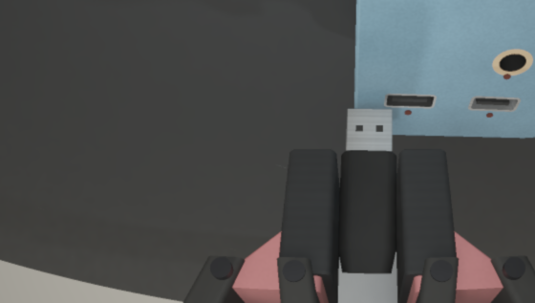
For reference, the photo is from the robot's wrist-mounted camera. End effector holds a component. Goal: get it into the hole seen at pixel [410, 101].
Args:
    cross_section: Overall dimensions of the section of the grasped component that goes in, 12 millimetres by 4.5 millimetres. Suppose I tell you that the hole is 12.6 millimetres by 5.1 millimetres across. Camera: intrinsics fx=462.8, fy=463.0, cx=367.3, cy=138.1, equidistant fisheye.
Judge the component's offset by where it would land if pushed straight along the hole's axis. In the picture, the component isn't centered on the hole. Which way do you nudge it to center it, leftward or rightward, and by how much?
Rightward, 11.0 mm
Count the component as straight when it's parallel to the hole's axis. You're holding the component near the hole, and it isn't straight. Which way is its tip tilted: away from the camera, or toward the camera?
toward
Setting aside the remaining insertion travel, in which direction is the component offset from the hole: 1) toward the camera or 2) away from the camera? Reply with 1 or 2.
2
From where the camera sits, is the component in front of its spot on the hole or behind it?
behind
